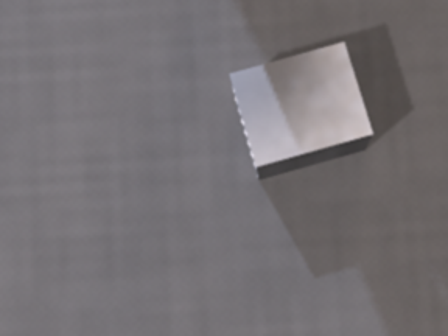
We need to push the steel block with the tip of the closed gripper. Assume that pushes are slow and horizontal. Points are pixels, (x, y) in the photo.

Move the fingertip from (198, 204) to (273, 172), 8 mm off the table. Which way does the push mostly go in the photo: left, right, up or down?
right

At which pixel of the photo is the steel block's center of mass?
(300, 113)

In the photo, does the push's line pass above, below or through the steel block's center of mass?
Below it

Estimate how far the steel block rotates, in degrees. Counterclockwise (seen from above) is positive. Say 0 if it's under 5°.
15
